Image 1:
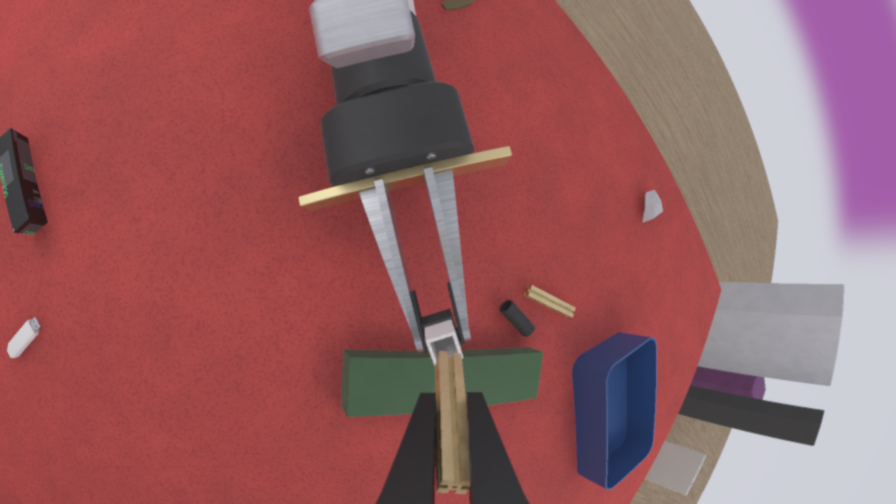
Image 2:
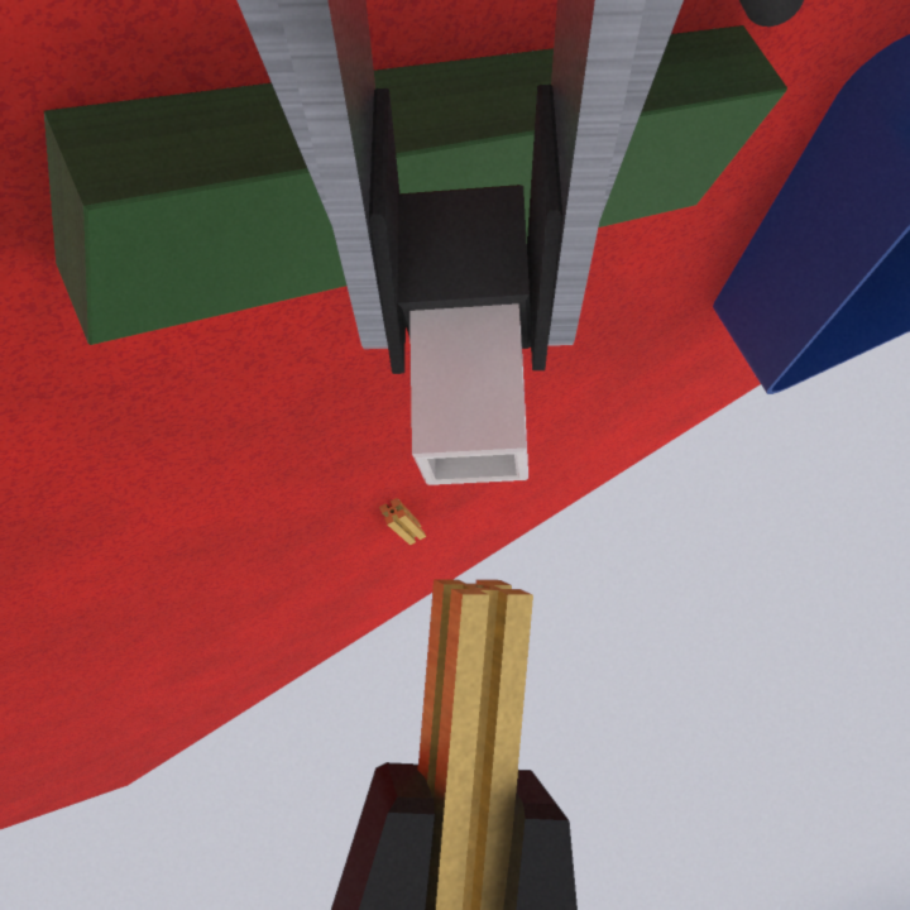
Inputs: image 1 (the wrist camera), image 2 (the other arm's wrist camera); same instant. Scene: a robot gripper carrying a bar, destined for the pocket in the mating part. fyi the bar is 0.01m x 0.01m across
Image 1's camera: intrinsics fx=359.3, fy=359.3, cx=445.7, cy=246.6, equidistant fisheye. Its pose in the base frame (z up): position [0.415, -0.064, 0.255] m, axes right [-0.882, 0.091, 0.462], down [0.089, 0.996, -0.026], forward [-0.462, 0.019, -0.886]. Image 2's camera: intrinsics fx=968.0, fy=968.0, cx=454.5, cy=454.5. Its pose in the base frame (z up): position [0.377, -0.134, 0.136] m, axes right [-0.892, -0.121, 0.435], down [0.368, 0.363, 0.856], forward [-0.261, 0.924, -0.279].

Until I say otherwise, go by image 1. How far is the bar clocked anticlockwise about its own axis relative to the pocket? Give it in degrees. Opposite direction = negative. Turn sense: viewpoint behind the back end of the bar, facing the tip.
-29
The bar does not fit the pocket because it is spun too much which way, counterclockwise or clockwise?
clockwise
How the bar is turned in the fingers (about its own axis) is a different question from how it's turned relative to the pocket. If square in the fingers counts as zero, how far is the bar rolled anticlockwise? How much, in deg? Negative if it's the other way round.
-13
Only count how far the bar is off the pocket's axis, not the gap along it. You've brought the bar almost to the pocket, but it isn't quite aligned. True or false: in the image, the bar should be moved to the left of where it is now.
True
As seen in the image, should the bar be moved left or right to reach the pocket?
Left
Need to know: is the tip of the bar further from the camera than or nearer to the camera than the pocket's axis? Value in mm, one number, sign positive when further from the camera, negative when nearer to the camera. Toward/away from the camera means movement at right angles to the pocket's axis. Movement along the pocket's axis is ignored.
-1.4
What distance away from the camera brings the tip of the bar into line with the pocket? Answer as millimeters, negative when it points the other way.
1.4
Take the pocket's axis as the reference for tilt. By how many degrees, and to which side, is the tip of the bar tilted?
6° to the right
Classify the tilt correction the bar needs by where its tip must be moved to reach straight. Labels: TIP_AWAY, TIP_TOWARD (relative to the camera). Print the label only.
TIP_AWAY
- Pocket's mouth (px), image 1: (444,349)
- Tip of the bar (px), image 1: (447,360)
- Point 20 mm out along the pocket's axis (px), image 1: (447,366)
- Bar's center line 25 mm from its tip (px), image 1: (450,402)
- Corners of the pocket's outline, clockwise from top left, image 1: (429,343), (452,335), (459,356), (437,363)
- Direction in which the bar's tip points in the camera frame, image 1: [-0.03, -0.43, 0.90]
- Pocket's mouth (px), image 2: (473,469)
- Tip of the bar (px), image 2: (482,586)
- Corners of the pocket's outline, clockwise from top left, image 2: (426,459), (514,455), (516,478), (436,482)
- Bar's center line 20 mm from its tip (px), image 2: (469,735)
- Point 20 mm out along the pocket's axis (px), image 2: (478,614)
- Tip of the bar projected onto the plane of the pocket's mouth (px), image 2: (478,466)
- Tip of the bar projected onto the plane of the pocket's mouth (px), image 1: (445,347)
